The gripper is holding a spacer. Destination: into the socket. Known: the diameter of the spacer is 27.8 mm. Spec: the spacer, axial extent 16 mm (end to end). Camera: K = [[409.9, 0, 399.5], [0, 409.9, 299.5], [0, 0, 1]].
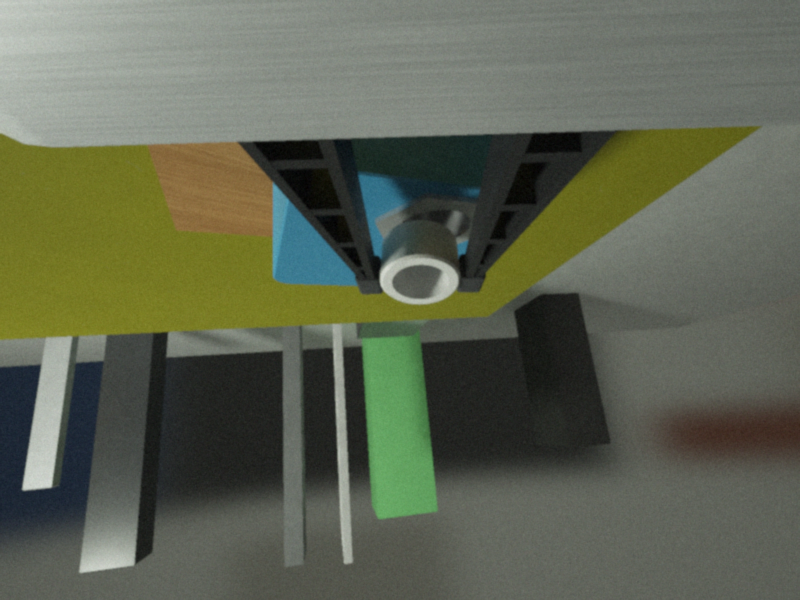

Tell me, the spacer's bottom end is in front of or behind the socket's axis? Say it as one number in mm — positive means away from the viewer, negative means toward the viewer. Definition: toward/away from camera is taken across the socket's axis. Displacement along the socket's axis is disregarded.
-1.1
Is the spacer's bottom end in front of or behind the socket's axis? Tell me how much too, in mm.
in front, 1.1 mm
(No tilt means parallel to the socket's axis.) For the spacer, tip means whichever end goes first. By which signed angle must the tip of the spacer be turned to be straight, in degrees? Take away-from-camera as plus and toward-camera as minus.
-19°
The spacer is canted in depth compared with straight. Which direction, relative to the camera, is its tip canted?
Away from the camera
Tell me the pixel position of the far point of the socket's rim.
[435, 243]
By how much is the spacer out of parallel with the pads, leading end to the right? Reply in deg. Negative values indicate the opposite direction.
0
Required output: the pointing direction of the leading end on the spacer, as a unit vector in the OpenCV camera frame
[0.01, -0.82, 0.58]
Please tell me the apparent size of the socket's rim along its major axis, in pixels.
75 px
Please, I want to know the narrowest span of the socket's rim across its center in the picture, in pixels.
32 px
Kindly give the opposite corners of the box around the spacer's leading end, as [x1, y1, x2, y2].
[381, 220, 457, 271]
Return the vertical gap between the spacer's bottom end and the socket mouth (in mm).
7.5 mm
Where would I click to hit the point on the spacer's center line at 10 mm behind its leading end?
[419, 268]
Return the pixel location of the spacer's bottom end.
[419, 247]
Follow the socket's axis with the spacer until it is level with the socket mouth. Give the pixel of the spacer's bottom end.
[417, 229]
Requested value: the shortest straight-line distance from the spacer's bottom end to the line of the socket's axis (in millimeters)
6.3 mm
